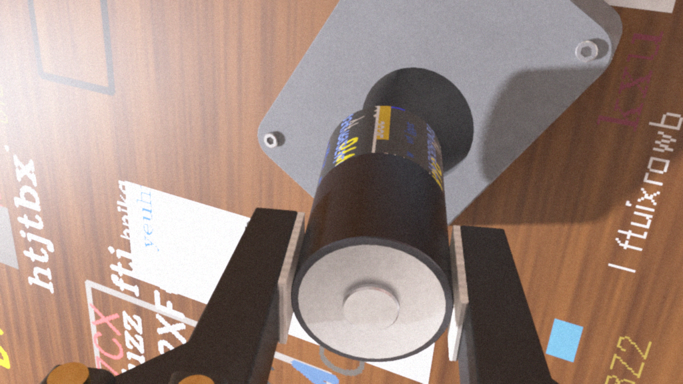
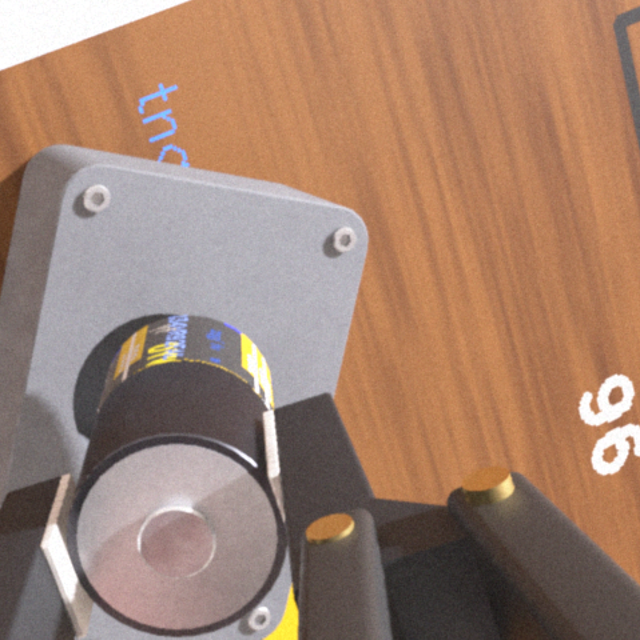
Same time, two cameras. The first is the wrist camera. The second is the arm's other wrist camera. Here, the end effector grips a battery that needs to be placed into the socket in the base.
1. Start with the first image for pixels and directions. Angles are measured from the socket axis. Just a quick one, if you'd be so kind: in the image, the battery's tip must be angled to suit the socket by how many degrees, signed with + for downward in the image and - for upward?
+7°
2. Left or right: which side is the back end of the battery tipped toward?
Right
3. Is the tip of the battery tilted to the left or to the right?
The tip is tilted to the left.
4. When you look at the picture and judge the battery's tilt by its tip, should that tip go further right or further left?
The tip should go further right.
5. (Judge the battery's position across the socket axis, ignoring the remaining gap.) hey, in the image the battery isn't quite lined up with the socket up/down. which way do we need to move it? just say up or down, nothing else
up
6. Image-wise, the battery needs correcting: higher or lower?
Higher
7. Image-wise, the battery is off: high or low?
Low
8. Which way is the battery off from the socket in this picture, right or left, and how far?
Left, 3 mm
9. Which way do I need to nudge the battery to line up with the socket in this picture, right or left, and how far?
Right, 3 mm
